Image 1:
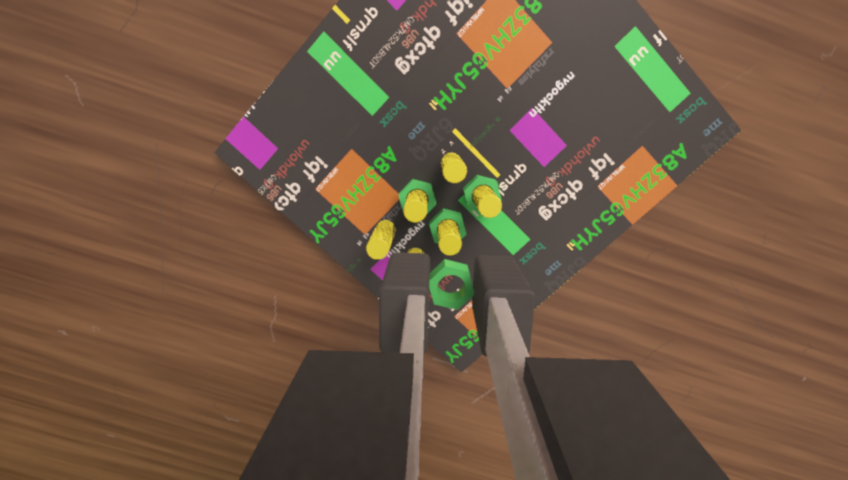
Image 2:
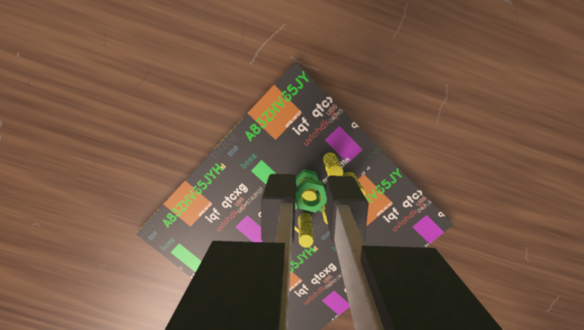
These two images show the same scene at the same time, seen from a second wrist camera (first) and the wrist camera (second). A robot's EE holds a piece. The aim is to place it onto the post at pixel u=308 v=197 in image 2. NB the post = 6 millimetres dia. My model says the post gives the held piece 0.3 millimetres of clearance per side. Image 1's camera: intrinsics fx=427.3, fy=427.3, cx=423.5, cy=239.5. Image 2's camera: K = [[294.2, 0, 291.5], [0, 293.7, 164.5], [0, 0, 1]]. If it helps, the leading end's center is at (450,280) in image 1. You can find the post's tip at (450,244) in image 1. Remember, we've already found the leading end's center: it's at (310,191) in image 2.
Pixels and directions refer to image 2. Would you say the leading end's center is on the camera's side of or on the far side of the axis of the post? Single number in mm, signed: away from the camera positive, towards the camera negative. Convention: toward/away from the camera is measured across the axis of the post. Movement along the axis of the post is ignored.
-6
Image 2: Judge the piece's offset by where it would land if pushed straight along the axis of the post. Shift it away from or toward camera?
Away
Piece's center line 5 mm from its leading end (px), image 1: (451,288)
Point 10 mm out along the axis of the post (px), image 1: (451,257)
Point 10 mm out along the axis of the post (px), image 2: (309,208)
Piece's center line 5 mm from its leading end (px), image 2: (311,197)
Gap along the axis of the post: 9 mm
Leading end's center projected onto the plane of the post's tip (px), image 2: (309,182)
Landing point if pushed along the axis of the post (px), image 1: (449,266)
